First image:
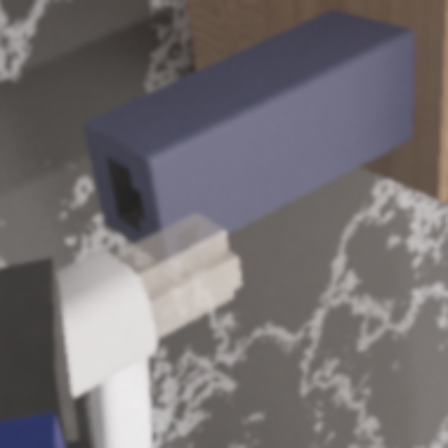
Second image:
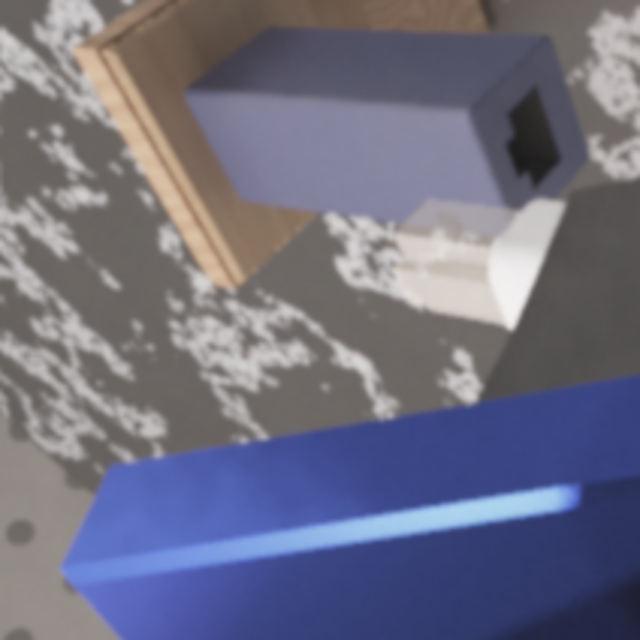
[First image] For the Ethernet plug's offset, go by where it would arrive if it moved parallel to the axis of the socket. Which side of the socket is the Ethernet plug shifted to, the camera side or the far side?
The camera side, 20 mm.
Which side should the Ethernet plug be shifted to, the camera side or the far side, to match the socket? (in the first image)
The far side, 20 mm.
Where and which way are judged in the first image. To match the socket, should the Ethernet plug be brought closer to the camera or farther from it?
Farther
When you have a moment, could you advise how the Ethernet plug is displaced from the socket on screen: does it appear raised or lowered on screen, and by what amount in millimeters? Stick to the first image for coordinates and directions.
Lowered, 15 mm
